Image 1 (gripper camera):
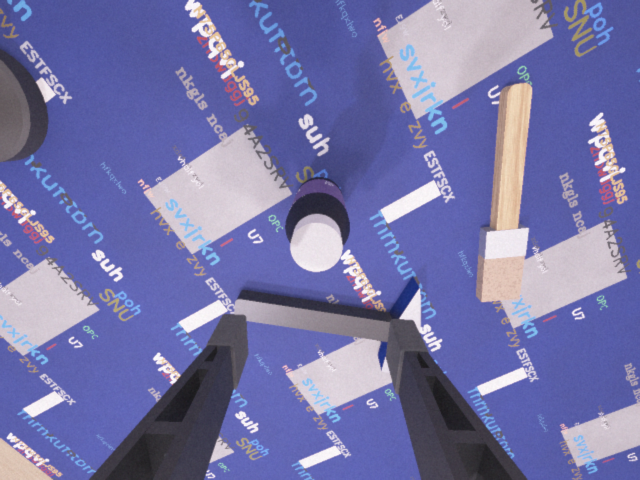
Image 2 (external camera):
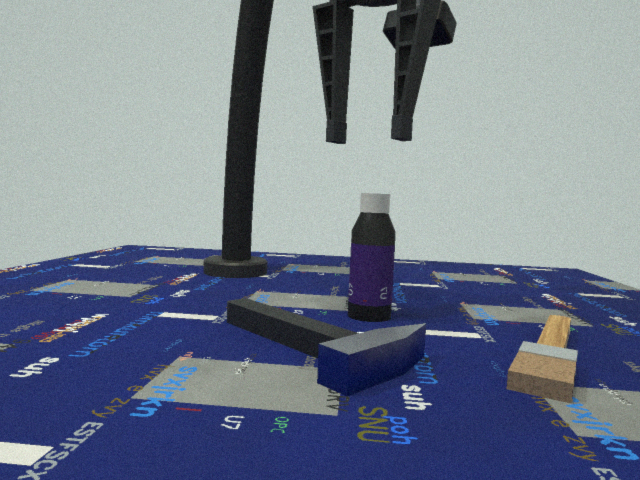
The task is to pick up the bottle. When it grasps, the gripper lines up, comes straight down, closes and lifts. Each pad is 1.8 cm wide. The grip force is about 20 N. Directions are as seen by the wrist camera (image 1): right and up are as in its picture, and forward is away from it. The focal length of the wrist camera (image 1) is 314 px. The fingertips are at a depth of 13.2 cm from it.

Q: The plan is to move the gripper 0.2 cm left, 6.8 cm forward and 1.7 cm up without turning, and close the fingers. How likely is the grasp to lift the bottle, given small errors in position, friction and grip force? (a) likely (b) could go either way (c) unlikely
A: c

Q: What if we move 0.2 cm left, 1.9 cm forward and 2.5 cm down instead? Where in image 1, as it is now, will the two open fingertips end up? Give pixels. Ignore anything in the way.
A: (252, 376) and (375, 379)

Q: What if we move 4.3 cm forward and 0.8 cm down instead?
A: (265, 327) and (371, 330)
